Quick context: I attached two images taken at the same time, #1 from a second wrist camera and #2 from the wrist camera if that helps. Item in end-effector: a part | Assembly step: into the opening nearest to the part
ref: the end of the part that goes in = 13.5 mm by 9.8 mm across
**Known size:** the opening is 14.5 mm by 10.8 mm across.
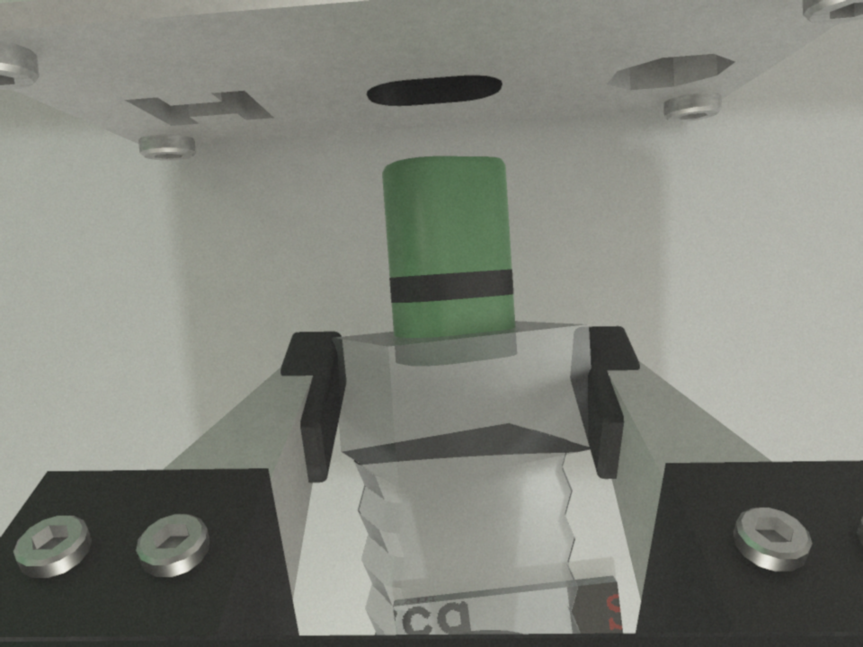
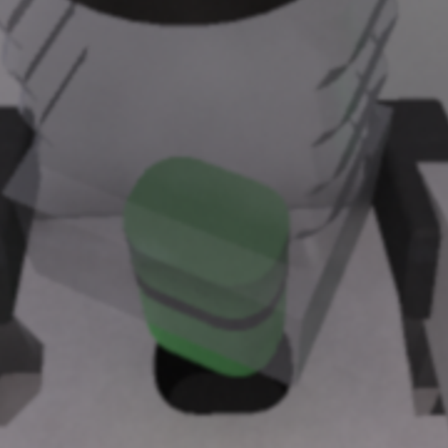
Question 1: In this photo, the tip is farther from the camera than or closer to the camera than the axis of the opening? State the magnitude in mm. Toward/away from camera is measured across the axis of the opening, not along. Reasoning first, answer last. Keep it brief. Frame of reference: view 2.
View 2: tip at (215, 319), opening at (222, 362)
View 1: tip at (443, 163), opening at (434, 91)
Let g be the gap along the axis, d the offset away from view 2's camera, and s the offset to the right in view 2
s ≈ -0.4 mm
In view 2 it looks 4.2 mm out along the axis: 0.34 g + 0.94 d = 4.2
In view 1 it looks 7.7 mm out along the axis: 0.97 g + 0.25 d + 0.01 s = 7.7
Solving: g = 7.5 mm, d = 1.8 mm
So: 1.8 mm farther
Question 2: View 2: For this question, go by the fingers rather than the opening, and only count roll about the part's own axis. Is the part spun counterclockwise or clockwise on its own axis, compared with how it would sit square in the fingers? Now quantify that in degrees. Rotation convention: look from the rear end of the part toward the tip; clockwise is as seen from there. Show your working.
Across its tip, its midline runs from (157, 294) to (275, 345)
Square in the fingers, that would run from (150, 321) to (279, 317)
So it's rolled about 26° clockwise
So: 26° clockwise
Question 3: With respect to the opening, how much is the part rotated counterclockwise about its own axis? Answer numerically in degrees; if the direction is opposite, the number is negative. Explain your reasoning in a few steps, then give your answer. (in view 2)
Across its tip, its midline runs from (157, 294) to (275, 345)
Matched to the opening, that would run from (150, 321) to (279, 317)
So it's rolled about 26° clockwise
So: -26
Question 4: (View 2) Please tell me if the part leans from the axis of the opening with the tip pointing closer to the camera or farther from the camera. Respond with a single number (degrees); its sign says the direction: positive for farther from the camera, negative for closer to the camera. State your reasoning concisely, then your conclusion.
If it were straight, the part would be seen about 22° from end-on
It's seen about 22° from end-on
Its rear end leans 22 - 22 = 0°
So: 0
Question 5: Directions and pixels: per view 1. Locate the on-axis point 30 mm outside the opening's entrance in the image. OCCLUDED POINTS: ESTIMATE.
(453, 367)
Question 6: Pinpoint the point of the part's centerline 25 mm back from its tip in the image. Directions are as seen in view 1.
(458, 387)
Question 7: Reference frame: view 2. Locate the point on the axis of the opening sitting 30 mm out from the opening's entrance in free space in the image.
(211, 232)
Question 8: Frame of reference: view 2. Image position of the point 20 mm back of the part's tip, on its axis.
(206, 227)
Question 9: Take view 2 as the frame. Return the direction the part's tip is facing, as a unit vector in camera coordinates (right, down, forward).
[0.08, 0.56, 0.82]
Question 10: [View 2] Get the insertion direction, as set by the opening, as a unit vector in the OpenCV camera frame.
[0.08, 0.56, 0.82]
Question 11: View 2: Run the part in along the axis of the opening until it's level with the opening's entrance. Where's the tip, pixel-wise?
(217, 346)
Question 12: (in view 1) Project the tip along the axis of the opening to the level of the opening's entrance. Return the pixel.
(439, 95)
